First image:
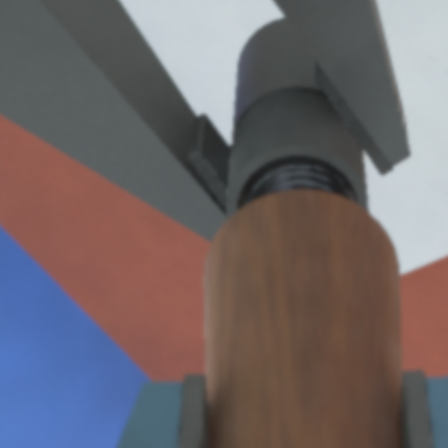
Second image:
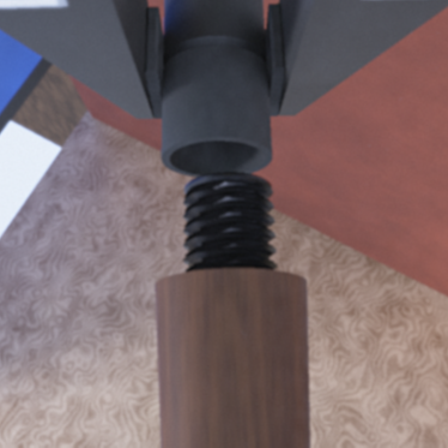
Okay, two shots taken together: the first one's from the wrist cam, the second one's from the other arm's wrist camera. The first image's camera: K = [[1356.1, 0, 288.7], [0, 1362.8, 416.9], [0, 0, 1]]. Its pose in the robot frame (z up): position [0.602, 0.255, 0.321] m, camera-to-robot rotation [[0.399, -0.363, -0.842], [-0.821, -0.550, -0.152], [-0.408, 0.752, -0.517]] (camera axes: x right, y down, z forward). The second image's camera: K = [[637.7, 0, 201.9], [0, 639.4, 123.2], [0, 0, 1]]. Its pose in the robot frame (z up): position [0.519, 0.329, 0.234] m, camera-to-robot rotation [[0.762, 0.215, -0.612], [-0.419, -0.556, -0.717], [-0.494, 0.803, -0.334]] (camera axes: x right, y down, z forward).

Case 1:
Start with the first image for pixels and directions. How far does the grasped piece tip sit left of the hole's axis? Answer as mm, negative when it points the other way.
-0.4
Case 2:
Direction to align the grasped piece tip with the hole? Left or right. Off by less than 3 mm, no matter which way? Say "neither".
neither
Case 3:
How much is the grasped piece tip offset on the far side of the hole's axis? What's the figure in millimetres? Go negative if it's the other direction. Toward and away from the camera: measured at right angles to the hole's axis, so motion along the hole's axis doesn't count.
-2.7
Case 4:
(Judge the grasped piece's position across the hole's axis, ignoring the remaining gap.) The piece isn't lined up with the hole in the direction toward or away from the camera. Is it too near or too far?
Too near
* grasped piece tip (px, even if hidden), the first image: (300, 214)
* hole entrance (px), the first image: (297, 211)
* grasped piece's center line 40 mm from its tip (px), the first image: (304, 383)
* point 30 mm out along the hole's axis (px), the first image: (299, 327)
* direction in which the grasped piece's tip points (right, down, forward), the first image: [0.00, -0.60, 0.80]
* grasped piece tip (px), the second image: (227, 186)
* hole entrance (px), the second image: (216, 159)
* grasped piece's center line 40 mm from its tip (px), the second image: (235, 441)
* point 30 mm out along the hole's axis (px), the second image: (220, 331)
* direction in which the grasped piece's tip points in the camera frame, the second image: [-0.01, -0.91, 0.42]
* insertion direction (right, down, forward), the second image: [-0.01, -0.91, 0.42]
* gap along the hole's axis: 5.9 mm
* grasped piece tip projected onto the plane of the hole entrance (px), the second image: (226, 155)
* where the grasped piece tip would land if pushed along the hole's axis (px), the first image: (300, 194)
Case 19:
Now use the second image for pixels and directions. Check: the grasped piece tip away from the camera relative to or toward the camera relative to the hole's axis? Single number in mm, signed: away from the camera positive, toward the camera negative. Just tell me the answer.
-2.1
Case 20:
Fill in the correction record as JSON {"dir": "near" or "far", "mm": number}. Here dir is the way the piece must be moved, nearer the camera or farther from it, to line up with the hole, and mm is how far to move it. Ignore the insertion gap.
{"dir": "far", "mm": 2.1}
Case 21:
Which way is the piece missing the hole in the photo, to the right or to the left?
It's missing it to the right.
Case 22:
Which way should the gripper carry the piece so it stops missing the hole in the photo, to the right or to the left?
It should carry it to the left.
